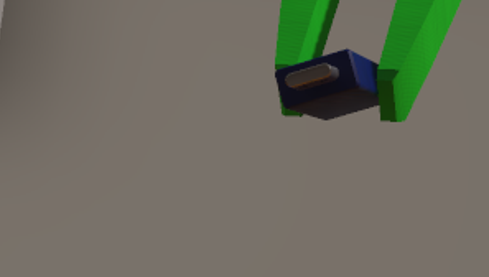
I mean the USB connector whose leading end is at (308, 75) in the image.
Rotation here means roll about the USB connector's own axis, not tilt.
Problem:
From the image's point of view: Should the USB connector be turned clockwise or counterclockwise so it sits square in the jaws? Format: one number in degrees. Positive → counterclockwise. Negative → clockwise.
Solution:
-19

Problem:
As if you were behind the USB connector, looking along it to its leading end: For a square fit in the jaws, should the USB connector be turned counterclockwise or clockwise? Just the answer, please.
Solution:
Counterclockwise
